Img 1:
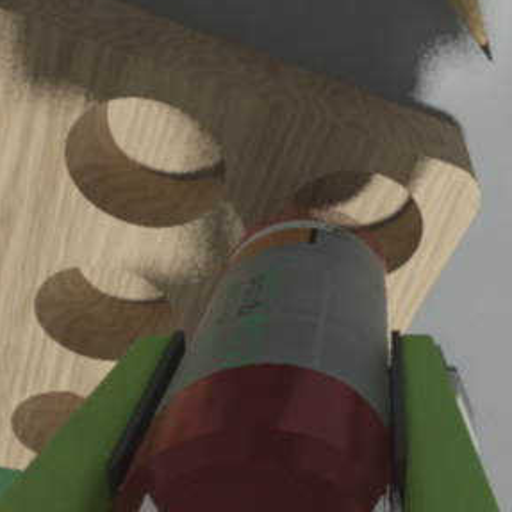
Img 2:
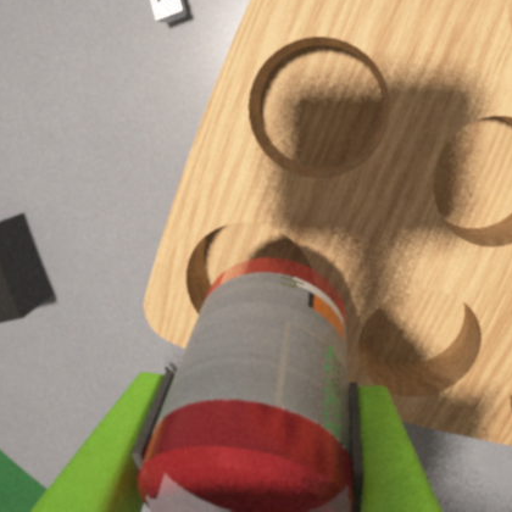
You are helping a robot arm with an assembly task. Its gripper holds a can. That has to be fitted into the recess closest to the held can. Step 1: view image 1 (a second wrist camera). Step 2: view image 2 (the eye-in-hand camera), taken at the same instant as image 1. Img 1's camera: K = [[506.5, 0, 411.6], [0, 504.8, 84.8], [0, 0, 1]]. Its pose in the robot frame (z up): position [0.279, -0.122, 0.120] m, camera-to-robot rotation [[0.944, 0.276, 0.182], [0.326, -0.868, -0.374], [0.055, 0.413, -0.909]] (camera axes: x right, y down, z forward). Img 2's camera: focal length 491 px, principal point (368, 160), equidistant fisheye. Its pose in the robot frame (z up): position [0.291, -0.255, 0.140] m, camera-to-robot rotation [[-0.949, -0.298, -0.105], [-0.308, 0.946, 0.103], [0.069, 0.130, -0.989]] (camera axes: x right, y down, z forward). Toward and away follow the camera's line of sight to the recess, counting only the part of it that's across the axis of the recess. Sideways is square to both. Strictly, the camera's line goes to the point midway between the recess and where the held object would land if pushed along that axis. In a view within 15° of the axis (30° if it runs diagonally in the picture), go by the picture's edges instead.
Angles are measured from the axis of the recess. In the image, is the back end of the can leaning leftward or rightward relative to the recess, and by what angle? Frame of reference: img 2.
Rightward, 3°
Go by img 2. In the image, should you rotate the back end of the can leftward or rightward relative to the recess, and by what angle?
Leftward, 3°
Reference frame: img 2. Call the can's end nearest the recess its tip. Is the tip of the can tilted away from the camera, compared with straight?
No
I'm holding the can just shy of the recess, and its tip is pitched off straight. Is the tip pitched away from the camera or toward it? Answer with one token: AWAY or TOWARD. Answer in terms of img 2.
TOWARD
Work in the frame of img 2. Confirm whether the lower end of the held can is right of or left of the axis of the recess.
right
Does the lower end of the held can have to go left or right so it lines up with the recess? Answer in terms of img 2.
left
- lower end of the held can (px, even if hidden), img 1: (310, 269)
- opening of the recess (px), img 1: (353, 229)
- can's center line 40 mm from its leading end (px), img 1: (274, 439)
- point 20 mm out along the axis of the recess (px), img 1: (348, 294)
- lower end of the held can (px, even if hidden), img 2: (275, 314)
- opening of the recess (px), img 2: (249, 286)
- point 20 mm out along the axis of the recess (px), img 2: (234, 319)
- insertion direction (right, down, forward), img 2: [-0.07, -0.13, 0.99]
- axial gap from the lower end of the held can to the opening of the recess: 14 mm
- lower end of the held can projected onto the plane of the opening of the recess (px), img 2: (281, 291)
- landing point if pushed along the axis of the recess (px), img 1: (318, 226)
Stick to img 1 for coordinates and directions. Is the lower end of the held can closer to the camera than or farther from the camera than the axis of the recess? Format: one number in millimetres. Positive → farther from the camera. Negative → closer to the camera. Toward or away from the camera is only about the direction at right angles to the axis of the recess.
0
